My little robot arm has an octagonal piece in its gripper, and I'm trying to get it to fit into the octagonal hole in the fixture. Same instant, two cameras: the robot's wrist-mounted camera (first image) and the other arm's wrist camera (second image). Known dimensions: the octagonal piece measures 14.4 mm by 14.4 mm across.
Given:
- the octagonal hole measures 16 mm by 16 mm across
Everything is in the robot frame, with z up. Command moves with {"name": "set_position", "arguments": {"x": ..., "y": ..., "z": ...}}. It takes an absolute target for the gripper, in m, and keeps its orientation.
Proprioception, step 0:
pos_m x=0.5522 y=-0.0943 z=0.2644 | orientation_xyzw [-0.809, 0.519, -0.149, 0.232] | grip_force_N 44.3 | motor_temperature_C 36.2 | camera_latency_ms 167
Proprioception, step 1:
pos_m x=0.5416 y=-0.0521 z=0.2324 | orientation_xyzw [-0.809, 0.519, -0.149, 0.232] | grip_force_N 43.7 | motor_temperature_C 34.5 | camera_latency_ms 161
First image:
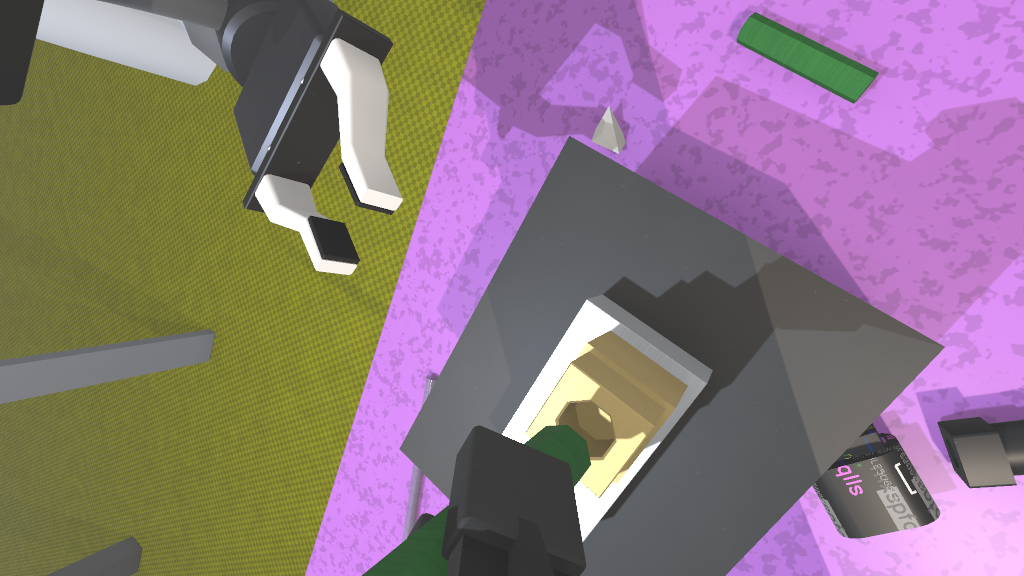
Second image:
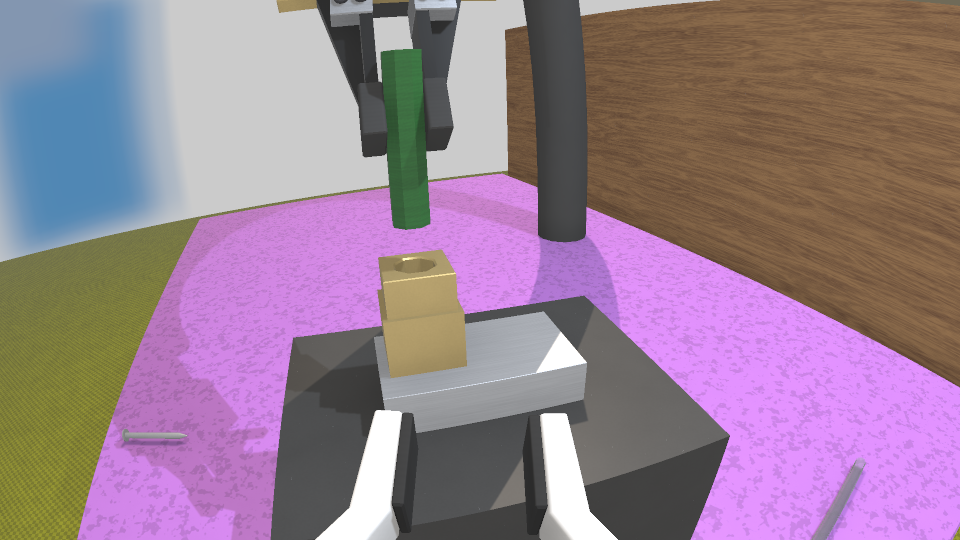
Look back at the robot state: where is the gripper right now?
x=0.5416 y=-0.0521 z=0.2324
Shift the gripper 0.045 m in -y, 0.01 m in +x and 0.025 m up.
{"name": "set_position", "arguments": {"x": 0.5516, "y": -0.0971, "z": 0.2574}}
